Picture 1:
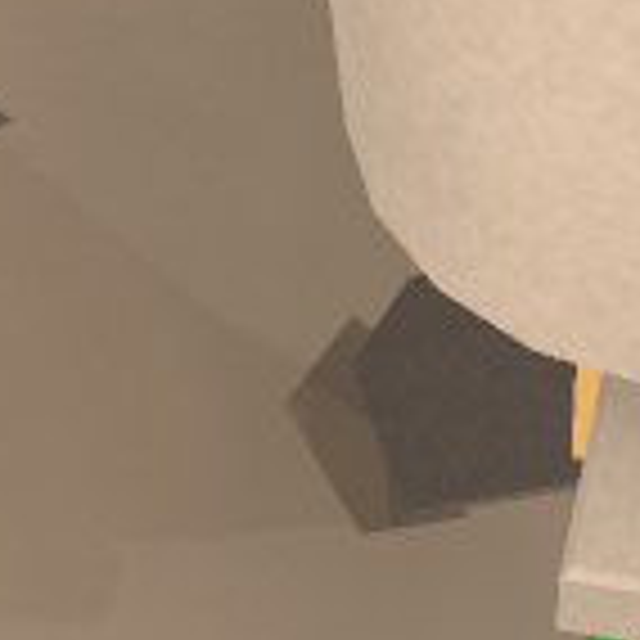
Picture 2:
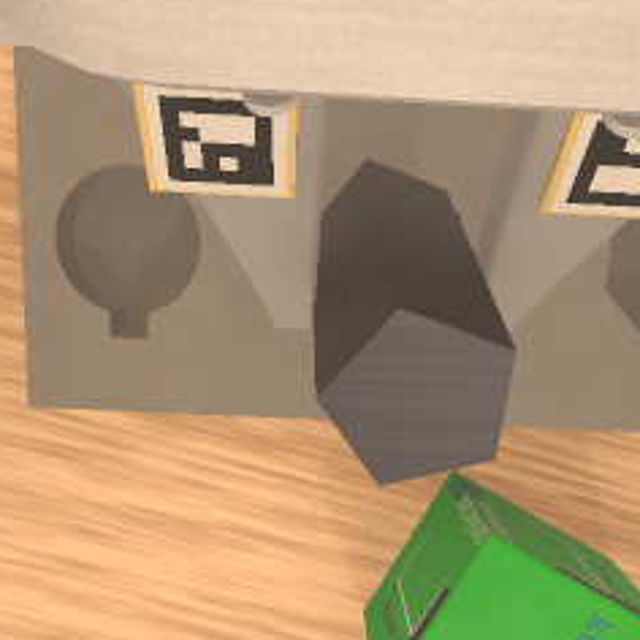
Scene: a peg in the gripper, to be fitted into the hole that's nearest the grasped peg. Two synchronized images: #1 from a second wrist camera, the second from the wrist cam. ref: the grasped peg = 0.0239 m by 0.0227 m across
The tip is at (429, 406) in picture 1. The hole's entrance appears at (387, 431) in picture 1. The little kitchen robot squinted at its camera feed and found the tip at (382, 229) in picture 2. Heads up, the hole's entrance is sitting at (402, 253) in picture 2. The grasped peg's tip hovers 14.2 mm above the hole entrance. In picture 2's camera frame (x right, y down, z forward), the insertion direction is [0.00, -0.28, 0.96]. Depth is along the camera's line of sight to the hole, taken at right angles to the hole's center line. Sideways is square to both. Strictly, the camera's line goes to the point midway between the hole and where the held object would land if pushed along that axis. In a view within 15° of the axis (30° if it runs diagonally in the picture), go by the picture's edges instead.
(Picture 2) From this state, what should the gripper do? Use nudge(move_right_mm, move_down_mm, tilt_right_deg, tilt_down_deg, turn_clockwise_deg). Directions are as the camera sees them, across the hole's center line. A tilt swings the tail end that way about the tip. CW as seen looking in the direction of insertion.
nudge(4.9, 4.3, 0, -18, -1)
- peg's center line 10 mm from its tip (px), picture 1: (516, 387)
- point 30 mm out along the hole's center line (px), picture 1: (577, 328)
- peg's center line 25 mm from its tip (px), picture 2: (394, 283)
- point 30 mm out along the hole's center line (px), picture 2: (420, 258)
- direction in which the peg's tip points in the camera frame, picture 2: [-0.01, -0.56, 0.83]
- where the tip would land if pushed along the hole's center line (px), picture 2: (377, 229)
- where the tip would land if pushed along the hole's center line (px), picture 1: (346, 451)
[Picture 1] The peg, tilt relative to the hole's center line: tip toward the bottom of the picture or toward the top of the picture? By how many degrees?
14° up
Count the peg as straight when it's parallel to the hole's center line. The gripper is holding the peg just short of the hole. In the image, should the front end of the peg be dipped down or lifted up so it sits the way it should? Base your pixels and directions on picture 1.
down
